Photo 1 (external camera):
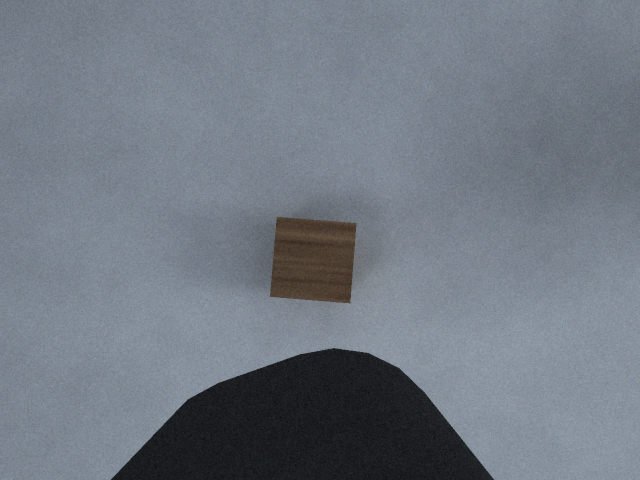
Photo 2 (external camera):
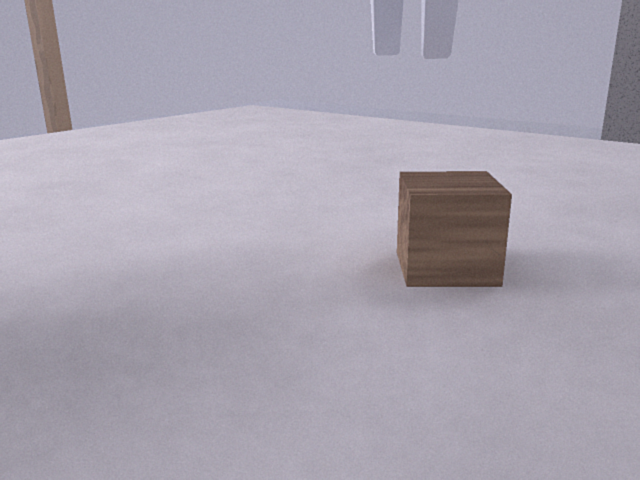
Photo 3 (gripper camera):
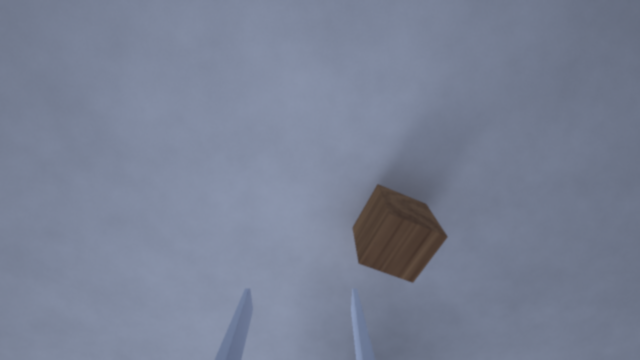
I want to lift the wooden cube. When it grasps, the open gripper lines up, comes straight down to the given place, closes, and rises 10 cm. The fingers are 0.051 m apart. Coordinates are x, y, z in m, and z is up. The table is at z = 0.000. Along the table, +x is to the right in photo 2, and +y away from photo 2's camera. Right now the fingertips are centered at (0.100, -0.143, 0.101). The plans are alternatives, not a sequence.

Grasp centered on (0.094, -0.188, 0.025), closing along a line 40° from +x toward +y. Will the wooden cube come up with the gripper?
No.

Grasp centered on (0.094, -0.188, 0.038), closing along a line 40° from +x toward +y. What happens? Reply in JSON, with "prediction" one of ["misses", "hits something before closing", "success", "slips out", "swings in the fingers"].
{"prediction": "slips out"}

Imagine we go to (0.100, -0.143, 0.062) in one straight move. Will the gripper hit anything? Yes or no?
No

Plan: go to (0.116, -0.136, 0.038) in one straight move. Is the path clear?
Yes.

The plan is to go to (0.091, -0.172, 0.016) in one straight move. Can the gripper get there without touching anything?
No
